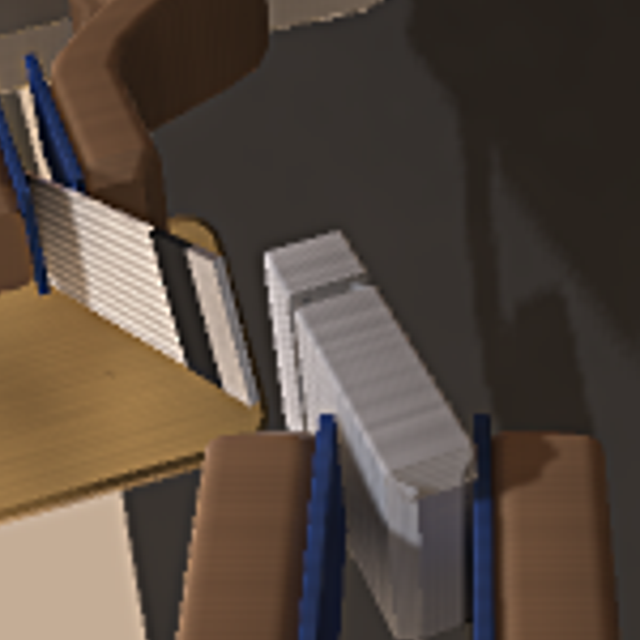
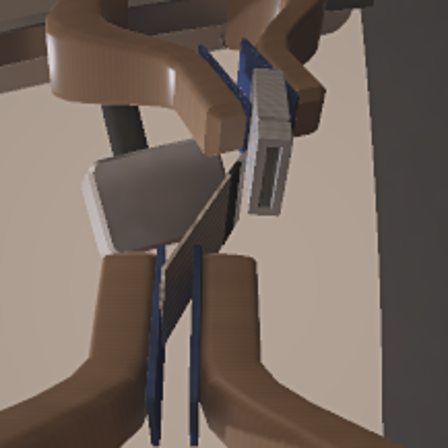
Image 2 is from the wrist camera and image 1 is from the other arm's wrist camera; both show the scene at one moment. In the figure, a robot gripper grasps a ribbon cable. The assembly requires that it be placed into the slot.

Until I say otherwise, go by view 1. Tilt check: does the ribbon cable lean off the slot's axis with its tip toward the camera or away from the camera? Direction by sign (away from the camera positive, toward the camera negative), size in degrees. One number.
-12

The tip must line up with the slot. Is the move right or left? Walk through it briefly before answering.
Tip at [236, 333], slot at [313, 333]
Gap along the axis ≈ 2.8 mm
Pushed straight in, it lands at [248, 356]
Its miss has a component of 68.6 px left
Scale that way ≈ 13.36 px/mm
Offset = 68.6 / 13.36 = 5.1 mm
Final answer: Right

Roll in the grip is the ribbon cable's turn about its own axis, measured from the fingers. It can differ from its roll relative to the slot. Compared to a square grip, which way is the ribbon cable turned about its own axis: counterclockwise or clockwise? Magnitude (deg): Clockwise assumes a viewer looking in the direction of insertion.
4° clockwise

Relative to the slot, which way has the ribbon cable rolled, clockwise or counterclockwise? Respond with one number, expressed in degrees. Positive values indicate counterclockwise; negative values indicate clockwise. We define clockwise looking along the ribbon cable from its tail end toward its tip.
+1
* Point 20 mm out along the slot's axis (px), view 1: [233, 188]
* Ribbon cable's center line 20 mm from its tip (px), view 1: [116, 269]
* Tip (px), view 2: [240, 186]
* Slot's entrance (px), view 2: [269, 179]
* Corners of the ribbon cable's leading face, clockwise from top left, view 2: [242, 152], [247, 153], [239, 219], [234, 218]
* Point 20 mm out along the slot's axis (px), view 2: [276, 263]
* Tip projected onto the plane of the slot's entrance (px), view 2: [240, 176]

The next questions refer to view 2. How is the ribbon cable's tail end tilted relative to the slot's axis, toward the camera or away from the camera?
Toward

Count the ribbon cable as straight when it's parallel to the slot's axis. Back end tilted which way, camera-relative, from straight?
Toward the camera.
